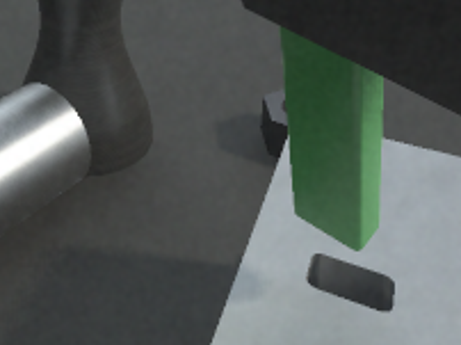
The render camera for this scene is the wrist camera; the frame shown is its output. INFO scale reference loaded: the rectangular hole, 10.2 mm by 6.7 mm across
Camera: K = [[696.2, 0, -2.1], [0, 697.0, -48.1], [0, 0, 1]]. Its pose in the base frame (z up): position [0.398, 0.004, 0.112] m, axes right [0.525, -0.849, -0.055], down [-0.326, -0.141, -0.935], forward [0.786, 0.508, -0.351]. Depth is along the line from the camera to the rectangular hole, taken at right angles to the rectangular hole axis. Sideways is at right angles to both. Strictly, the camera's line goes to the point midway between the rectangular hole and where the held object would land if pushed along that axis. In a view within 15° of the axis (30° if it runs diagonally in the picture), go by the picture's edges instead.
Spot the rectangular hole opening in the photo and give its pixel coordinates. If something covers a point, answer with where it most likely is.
(350,281)
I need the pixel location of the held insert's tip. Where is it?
(335,219)
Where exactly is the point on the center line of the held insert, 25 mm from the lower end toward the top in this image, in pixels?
(332,85)
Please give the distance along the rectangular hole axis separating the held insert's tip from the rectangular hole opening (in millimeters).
9 mm
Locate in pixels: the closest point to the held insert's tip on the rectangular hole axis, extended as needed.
(359,224)
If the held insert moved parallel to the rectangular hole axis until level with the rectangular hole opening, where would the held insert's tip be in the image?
(327,276)
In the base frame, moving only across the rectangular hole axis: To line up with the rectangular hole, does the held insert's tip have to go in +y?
no
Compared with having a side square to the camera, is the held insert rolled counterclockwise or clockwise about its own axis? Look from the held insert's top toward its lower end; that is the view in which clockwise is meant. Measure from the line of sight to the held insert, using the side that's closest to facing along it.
clockwise
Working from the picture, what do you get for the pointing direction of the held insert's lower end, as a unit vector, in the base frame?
[0.31, -0.07, -0.95]
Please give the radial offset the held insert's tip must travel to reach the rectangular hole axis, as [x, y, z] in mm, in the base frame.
[0.5, -2.7, 0.0]
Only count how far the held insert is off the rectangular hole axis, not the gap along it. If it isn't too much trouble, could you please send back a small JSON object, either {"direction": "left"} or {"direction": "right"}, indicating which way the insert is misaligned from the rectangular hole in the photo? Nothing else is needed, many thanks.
{"direction": "left"}
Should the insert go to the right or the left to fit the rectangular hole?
It should go to the right.
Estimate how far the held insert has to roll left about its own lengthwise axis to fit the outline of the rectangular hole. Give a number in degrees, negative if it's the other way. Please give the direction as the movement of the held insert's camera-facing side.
-21
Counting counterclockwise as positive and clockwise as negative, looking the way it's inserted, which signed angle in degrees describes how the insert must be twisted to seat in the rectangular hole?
21°
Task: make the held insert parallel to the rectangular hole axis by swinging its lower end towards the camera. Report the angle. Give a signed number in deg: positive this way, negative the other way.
18
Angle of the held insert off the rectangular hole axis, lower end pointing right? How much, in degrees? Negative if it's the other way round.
5
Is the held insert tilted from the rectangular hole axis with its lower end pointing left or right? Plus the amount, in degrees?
right, 5°
